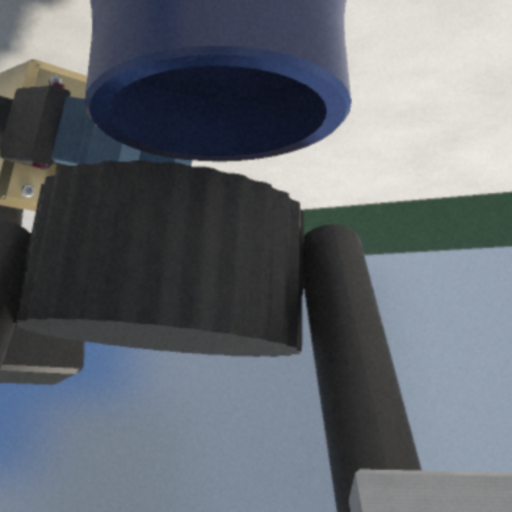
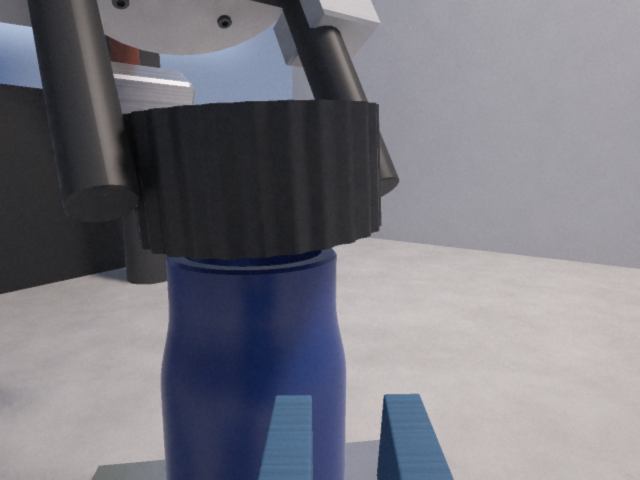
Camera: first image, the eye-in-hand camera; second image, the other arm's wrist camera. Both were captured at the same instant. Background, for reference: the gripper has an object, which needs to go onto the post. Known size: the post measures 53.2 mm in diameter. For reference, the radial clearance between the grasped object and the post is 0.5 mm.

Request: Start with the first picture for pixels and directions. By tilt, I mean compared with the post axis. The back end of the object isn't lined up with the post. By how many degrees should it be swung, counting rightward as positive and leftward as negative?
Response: +4.0°

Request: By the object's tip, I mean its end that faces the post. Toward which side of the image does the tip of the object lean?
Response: Right

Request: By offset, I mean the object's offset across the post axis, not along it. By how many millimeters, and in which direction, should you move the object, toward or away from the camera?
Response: 25.5 mm toward the camera

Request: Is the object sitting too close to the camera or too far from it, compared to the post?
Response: Too far
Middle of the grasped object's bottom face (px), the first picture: (172, 206)
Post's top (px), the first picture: (217, 118)
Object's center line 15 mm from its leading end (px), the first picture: (165, 272)
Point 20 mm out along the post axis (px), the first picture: (216, 215)
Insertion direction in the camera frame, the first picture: [0.02, -0.90, 0.44]
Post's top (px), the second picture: (253, 250)
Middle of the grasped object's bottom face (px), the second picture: (264, 228)
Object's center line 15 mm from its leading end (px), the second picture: (259, 170)
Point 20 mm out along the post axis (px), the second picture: (252, 187)
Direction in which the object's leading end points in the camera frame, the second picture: [0.05, 0.97, 0.22]
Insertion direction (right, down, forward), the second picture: [-0.01, 0.98, 0.18]
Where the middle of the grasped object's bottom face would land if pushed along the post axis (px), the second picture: (264, 271)
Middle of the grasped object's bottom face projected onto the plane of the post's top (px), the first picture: (173, 161)

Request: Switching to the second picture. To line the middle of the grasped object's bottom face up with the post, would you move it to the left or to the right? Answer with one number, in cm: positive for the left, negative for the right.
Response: +0.31

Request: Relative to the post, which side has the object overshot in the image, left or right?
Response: Right

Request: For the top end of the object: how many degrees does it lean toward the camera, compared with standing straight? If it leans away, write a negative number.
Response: +1.7°

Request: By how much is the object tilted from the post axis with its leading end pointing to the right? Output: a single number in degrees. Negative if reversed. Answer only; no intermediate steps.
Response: +3.6

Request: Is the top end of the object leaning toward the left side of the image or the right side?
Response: Left side
